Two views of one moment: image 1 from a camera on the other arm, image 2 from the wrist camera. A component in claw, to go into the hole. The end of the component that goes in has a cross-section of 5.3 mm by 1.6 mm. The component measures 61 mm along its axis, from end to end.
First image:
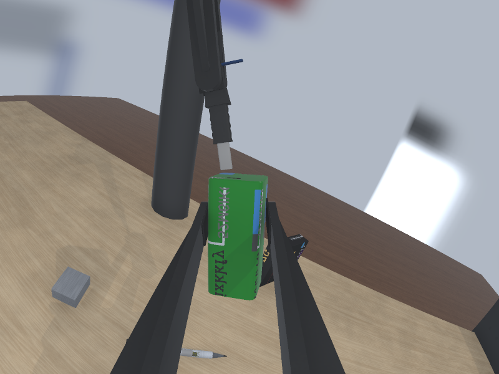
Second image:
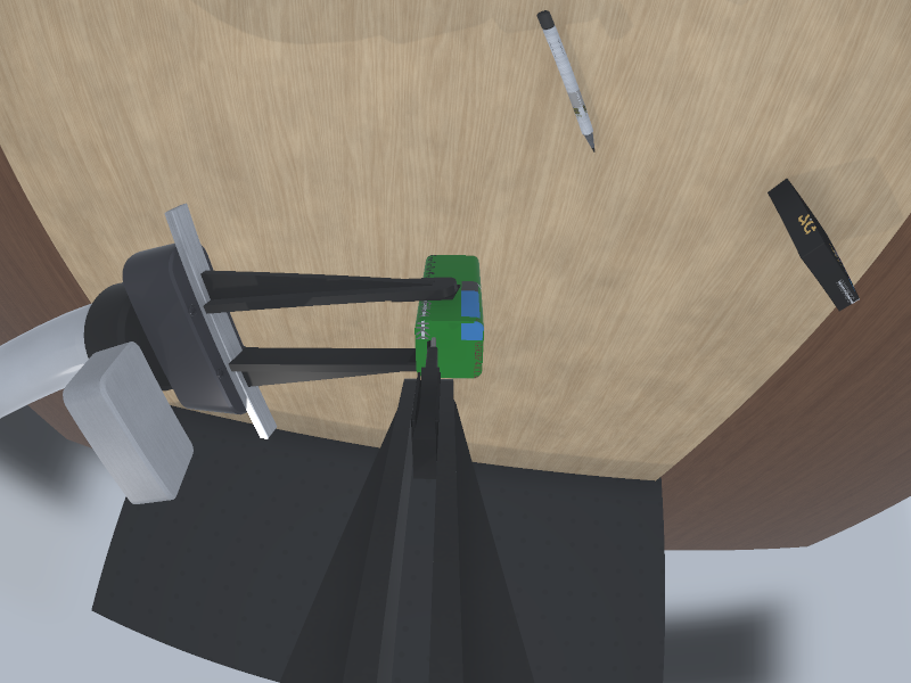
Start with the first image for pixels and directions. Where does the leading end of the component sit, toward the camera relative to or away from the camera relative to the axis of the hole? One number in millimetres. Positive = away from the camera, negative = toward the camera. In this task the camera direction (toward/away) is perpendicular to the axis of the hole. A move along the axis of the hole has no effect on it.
2.2

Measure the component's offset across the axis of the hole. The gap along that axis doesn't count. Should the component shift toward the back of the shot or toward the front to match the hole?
Toward the front

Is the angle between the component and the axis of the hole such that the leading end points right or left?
Right

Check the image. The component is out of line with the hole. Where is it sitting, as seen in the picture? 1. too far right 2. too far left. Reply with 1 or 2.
2

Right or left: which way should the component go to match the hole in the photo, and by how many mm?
Right, 3.1 mm

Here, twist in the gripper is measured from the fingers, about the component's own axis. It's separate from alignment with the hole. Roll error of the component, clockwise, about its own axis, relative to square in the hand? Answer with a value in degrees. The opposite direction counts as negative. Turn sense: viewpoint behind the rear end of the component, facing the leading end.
0

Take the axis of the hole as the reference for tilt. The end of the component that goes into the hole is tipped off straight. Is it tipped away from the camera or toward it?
toward
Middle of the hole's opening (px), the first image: (233, 178)
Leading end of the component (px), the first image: (226, 169)
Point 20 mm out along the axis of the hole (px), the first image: (235, 129)
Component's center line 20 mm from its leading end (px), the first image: (220, 122)
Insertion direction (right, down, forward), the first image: [-0.05, 0.98, 0.17]
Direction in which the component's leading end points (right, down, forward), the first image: [0.13, 0.99, 0.11]
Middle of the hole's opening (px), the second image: (430, 348)
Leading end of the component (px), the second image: (433, 344)
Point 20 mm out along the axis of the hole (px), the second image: (426, 385)
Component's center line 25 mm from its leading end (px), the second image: (430, 380)
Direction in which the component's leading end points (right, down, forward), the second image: [-0.01, -0.38, 0.92]
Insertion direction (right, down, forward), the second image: [0.01, -0.55, 0.84]
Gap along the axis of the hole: 3.3 mm
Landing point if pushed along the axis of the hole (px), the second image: (434, 338)
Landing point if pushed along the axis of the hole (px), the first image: (226, 177)
